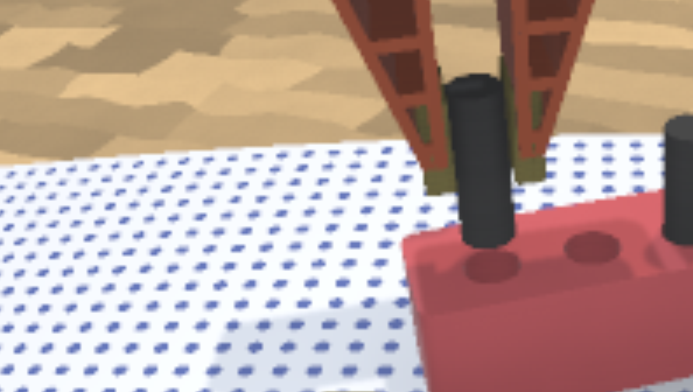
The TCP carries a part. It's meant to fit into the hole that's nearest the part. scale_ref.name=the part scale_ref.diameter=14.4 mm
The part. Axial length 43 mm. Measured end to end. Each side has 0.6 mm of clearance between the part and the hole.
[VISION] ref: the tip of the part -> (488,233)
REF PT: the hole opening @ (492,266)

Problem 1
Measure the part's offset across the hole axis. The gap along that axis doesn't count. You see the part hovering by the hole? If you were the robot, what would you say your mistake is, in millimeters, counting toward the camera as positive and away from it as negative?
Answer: -3.5 mm
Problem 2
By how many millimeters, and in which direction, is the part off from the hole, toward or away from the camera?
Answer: 3.5 mm away from the camera
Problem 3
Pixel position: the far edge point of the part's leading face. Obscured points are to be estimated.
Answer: (487,218)
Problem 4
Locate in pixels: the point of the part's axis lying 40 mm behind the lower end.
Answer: (474,96)
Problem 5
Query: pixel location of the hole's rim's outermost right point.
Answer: (521,263)
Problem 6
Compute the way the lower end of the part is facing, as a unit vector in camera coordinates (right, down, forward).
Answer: [0.09, 0.75, 0.65]
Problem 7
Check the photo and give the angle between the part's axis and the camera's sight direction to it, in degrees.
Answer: 56 deg
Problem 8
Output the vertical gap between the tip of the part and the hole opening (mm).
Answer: 8.0 mm
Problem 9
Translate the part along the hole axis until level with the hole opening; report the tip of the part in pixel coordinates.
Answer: (491,258)
